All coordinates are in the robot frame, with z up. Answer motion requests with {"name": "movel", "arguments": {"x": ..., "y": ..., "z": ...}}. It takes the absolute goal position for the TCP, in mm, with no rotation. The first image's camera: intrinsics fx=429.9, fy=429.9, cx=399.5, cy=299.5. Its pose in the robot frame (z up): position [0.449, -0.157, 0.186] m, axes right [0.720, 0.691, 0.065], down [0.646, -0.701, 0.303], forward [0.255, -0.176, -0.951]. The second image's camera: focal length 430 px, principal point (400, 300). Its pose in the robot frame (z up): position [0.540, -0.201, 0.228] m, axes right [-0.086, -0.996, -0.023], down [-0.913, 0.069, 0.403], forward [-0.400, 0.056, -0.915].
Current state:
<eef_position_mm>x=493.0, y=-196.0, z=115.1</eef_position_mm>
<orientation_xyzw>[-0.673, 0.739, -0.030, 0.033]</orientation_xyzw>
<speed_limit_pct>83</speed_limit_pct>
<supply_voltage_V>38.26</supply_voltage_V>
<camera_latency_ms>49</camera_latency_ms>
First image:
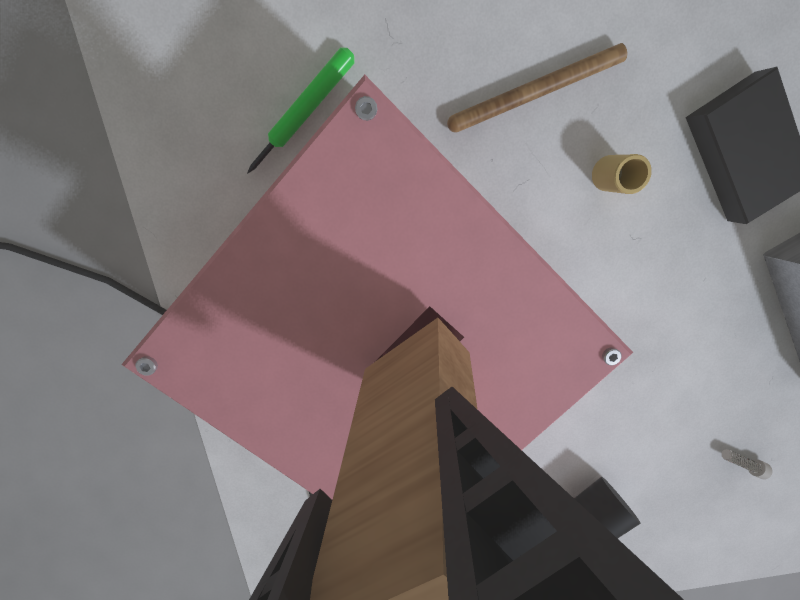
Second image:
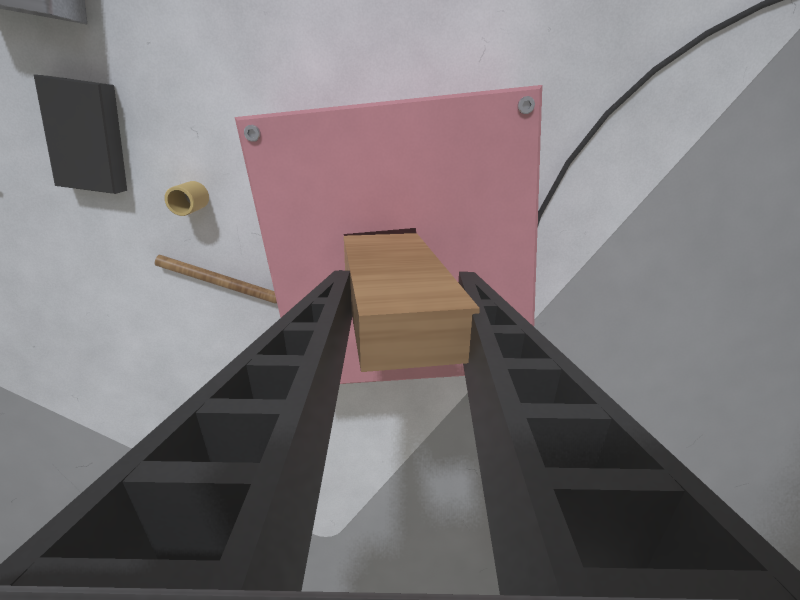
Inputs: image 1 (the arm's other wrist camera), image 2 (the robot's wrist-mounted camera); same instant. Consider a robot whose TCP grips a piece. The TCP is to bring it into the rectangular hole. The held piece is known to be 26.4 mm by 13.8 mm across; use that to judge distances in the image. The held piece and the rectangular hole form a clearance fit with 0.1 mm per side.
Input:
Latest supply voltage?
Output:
38.26 V
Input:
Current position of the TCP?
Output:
x=493.0, y=-196.0, z=115.1
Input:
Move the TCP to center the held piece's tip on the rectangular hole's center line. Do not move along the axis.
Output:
{"name": "movel", "arguments": {"x": 493.1, "y": -196.0, "z": 115.1}}
